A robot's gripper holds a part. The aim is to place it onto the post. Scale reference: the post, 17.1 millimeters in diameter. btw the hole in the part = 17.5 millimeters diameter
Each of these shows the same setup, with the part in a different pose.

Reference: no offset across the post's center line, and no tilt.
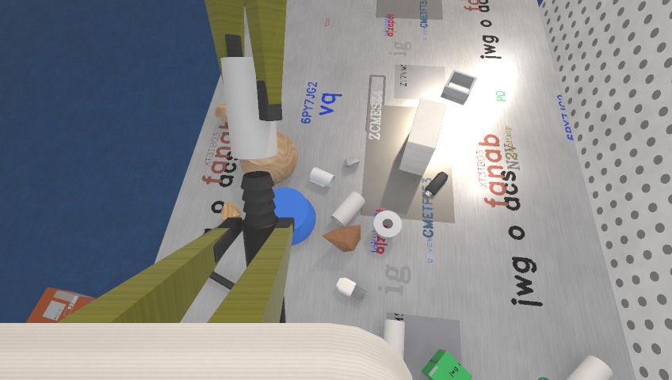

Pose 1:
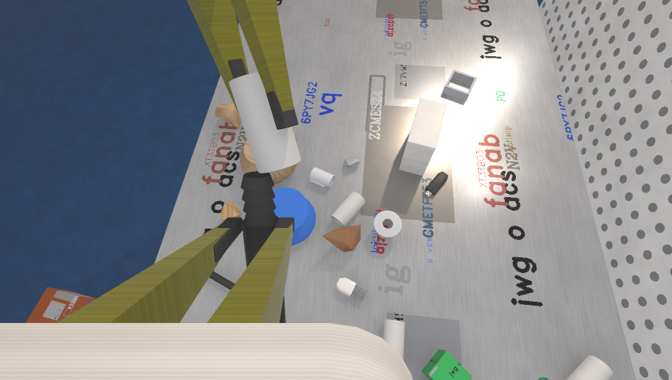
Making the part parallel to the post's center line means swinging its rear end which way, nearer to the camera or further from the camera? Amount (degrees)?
nearer, 6°
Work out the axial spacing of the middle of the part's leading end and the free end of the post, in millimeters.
4 mm

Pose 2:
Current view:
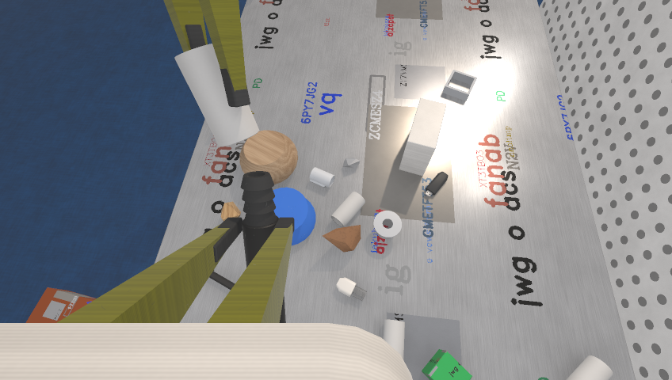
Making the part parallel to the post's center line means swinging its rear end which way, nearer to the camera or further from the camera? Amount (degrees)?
further, 1°
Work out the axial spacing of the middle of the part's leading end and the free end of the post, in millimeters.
17 mm

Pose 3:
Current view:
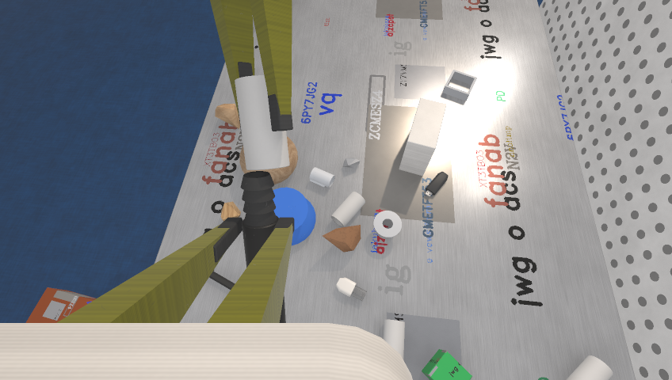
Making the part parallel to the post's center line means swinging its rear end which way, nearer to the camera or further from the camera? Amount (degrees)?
nearer, 10°
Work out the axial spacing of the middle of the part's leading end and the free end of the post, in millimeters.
2 mm

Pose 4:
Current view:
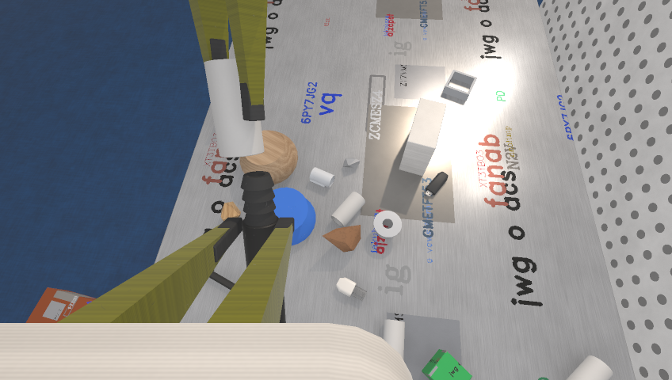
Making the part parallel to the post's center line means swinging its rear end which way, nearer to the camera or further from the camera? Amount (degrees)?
nearer, 4°
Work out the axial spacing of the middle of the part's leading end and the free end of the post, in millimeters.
10 mm

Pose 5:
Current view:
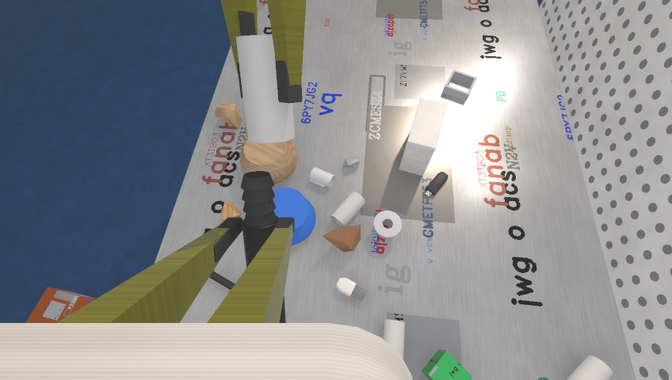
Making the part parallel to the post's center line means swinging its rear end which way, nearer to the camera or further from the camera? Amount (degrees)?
further, 3°
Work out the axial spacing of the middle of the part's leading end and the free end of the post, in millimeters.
19 mm

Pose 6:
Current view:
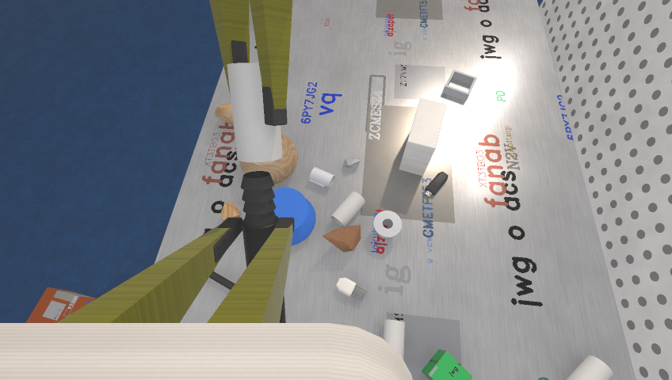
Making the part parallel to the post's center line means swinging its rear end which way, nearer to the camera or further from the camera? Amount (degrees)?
nearer, 1°
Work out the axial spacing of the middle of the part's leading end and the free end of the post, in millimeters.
8 mm

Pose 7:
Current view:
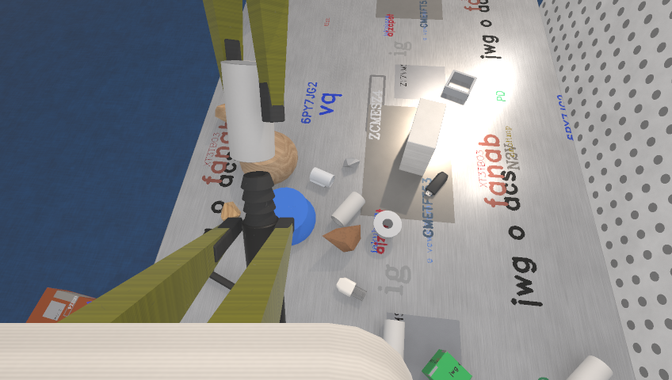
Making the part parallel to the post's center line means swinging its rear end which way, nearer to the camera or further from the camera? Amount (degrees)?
further, 9°
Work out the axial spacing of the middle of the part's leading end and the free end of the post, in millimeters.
9 mm
